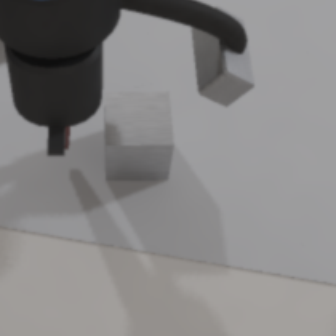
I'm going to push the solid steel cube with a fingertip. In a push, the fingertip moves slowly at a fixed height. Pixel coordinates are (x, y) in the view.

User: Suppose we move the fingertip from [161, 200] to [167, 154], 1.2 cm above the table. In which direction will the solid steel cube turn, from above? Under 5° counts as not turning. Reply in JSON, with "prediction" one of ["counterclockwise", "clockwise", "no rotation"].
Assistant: {"prediction": "counterclockwise"}

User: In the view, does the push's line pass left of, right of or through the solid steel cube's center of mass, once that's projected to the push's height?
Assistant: Right of it

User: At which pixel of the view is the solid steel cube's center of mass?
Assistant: [136, 136]

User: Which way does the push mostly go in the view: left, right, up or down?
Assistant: up
